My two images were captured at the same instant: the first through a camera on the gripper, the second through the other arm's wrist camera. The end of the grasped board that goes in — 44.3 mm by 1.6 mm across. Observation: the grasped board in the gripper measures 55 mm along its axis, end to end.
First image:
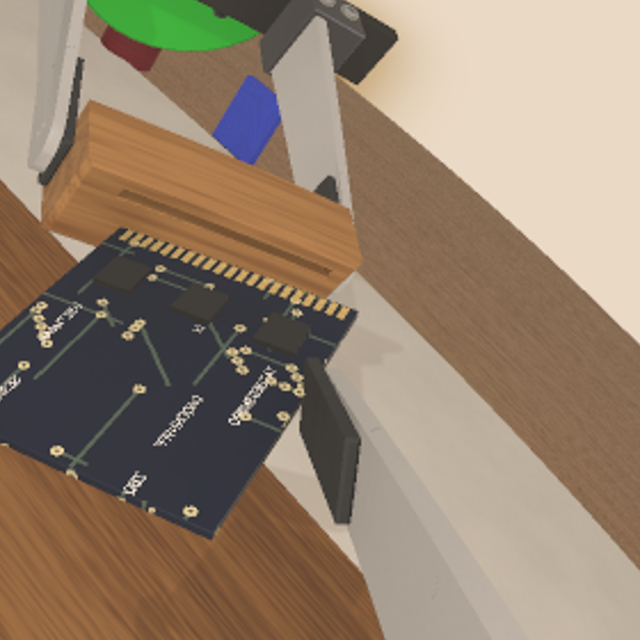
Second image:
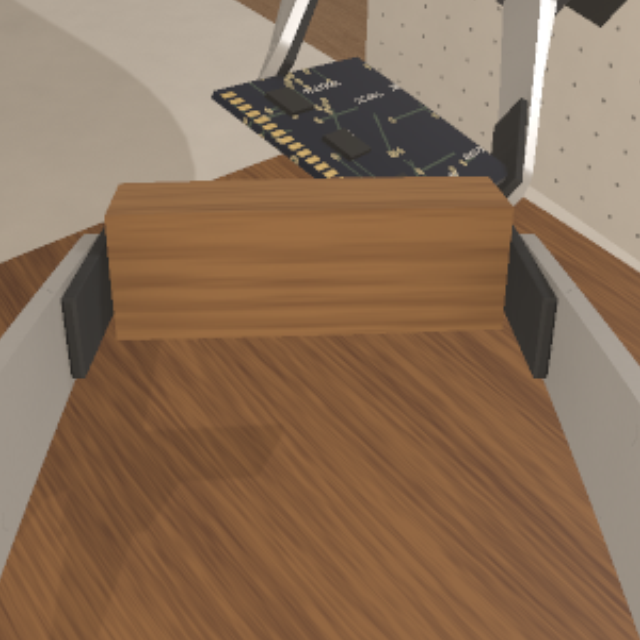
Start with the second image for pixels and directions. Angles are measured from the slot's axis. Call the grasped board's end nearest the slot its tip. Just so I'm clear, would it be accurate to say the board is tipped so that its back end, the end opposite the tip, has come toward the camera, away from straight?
No

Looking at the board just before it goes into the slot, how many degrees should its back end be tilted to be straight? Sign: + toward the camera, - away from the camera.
+8°

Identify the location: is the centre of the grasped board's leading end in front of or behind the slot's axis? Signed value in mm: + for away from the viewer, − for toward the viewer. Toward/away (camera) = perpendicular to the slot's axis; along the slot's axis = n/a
-2.4

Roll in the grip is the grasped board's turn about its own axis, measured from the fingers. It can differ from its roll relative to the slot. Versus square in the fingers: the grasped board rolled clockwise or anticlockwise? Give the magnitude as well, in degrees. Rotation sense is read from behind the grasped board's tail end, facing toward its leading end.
3° clockwise

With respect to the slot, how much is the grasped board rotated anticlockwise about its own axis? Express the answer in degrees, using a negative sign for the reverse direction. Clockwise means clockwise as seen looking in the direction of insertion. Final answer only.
+29

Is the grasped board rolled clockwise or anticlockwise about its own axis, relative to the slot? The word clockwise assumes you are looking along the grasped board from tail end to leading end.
Anticlockwise

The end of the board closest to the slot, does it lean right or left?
It leans left.

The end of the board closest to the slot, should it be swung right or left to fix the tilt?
It should be swung right.

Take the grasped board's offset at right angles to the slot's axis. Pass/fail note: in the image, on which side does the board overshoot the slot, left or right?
Right

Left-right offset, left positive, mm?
-2.8 mm
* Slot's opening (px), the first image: (231, 235)
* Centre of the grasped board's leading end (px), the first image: (235, 269)
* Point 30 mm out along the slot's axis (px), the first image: (248, 371)
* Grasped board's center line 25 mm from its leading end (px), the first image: (165, 346)
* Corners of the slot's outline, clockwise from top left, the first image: (123, 190), (332, 271), (326, 277), (118, 197)
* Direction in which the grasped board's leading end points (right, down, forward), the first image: [0.50, -0.57, 0.66]
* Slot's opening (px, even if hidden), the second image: (294, 205)
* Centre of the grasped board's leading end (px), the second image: (304, 166)
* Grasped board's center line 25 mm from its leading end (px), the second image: (372, 139)
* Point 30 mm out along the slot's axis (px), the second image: (286, 153)
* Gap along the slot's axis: 11.5 mm
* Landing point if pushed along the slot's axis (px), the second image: (309, 187)
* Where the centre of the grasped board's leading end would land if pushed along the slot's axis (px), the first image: (229, 221)
